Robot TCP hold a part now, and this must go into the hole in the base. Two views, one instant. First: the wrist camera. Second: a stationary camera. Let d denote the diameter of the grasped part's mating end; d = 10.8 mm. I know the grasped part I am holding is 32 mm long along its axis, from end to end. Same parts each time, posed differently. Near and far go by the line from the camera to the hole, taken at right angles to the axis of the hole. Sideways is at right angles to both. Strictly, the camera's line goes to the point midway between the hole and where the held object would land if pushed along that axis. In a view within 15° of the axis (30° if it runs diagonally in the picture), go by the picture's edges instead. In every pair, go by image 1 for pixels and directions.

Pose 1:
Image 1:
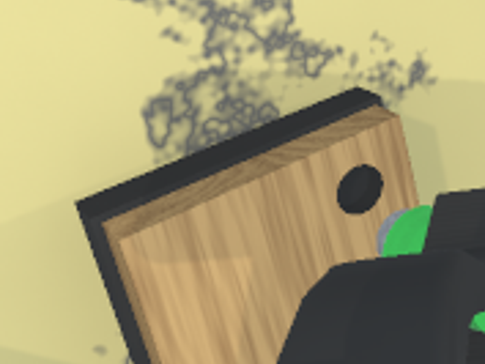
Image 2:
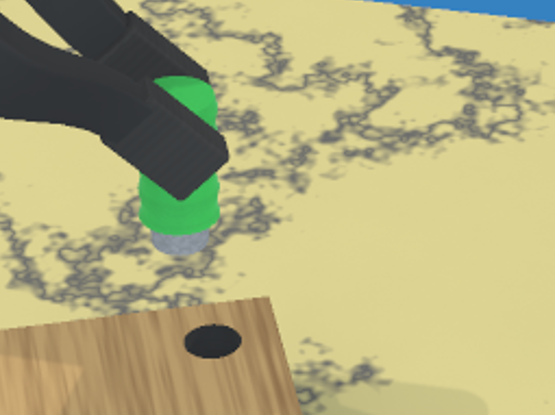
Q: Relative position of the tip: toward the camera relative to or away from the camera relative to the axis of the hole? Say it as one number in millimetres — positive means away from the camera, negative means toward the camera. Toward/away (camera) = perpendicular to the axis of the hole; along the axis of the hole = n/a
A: -3

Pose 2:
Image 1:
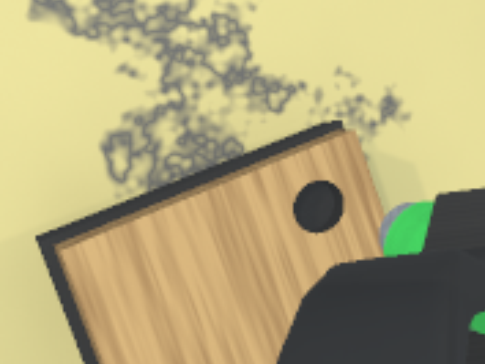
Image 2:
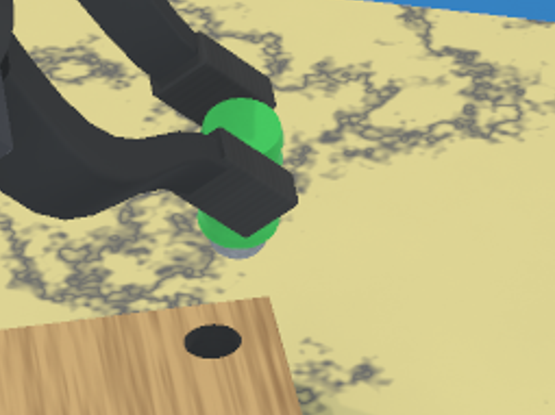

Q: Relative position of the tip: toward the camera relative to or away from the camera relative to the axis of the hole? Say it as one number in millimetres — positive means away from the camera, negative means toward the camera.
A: 7

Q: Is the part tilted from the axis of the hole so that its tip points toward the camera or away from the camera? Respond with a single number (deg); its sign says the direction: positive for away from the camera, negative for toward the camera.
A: -11

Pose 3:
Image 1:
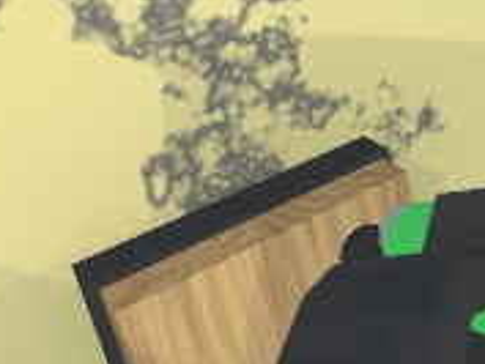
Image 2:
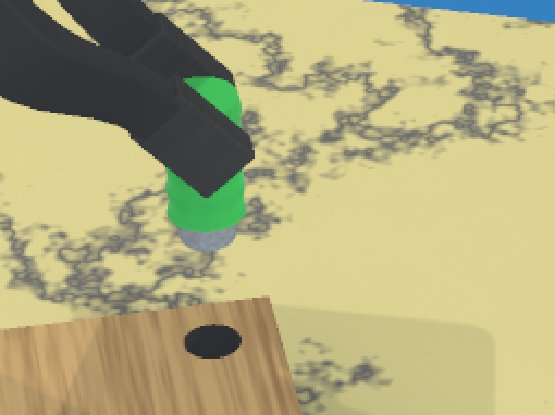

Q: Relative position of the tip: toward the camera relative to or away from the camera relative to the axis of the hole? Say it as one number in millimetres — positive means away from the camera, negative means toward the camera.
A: -8

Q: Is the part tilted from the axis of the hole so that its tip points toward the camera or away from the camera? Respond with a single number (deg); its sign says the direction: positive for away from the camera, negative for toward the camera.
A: 0

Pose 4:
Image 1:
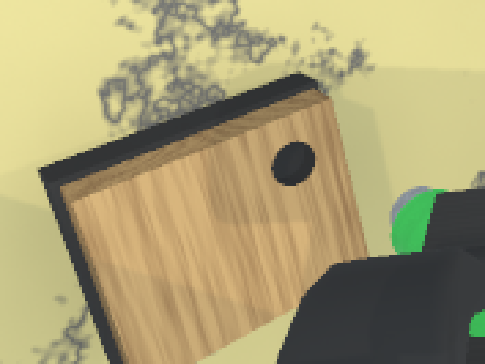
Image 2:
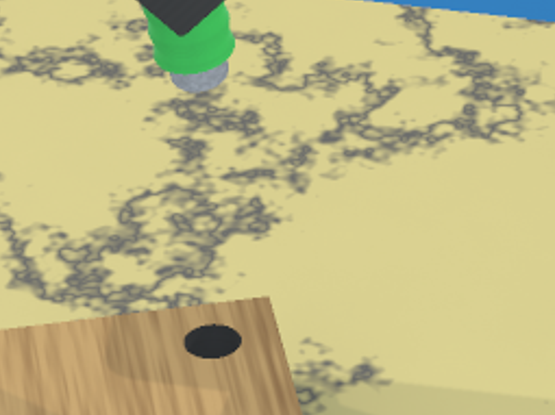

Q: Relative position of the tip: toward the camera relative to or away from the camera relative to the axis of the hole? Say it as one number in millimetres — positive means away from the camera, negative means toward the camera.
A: -5

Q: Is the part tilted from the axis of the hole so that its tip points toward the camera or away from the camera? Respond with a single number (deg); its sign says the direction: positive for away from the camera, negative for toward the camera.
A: 1

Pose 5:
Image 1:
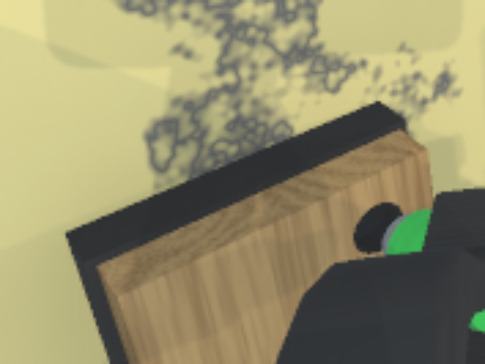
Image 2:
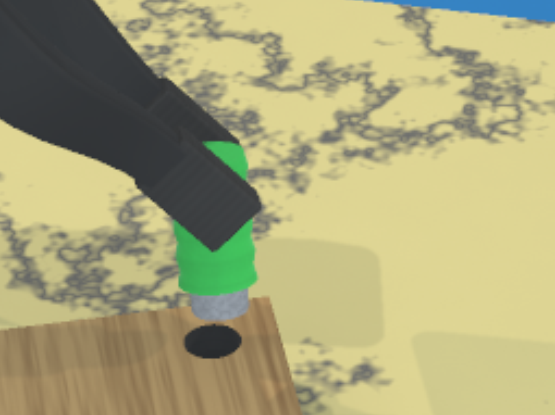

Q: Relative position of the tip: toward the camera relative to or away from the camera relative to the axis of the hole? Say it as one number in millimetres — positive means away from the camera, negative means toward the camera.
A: 1

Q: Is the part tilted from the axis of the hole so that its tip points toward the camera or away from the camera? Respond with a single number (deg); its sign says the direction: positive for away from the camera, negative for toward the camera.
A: 13
